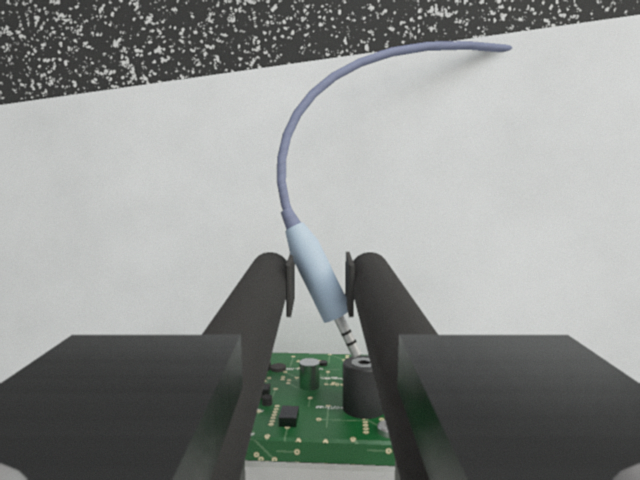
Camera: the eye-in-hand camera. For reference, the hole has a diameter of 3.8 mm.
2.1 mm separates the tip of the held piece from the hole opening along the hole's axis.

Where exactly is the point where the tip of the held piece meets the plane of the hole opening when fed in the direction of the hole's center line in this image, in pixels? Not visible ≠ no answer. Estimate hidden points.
(357, 362)

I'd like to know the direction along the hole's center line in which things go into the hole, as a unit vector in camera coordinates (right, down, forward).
[0.00, 1.00, 0.09]

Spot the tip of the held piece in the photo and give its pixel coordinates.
(357, 355)

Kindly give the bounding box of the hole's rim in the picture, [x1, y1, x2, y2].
[358, 360, 370, 364]

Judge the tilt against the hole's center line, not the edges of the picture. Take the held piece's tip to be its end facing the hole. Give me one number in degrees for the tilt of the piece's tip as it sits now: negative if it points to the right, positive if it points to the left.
-27°

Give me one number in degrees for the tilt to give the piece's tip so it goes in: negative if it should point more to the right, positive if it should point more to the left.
+27°

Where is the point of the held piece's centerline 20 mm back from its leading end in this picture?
(329, 298)

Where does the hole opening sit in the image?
(364, 362)

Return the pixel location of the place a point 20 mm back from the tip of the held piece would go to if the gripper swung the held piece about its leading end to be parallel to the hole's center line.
(358, 292)

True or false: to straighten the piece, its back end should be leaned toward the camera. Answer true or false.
true

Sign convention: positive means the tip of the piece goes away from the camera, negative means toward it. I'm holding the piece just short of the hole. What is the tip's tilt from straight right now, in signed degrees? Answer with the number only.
-4

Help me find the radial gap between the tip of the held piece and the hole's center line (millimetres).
2.1
